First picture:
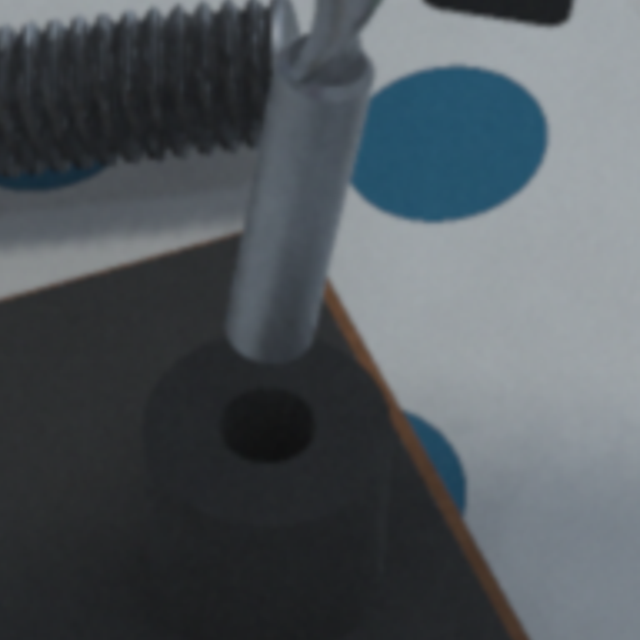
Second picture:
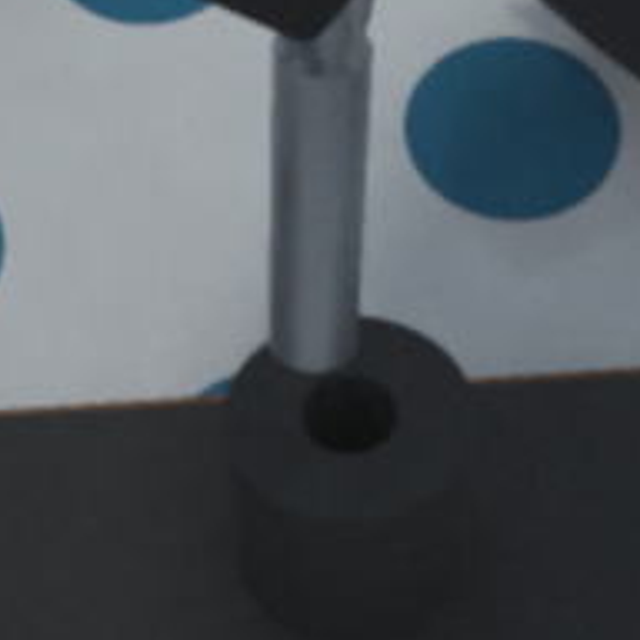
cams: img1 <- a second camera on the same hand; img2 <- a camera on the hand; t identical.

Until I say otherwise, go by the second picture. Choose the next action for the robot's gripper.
Tilt the grasped object's rear end 3° left and 7° toward the camera, pivoting on its leading end. Move the grasped object 3 mm right and 1 mm toward the camera. Then guide it straight in.
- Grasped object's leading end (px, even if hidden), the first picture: [268, 335]
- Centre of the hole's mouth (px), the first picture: [267, 425]
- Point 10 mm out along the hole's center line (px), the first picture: [267, 344]
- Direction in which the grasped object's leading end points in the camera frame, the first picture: [-0.16, 0.66, 0.74]
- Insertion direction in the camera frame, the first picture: [-0.02, 0.67, 0.74]
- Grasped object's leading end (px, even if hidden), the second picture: [312, 345]
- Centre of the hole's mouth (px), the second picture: [349, 414]
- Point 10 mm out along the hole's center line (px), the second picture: [347, 337]
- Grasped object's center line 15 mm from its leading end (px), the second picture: [317, 199]
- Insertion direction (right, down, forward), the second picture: [0.03, 0.65, 0.76]
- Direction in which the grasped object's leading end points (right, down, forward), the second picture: [-0.02, 0.74, 0.67]
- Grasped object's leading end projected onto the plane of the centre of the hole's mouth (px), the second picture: [315, 405]
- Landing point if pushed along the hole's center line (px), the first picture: [267, 397]
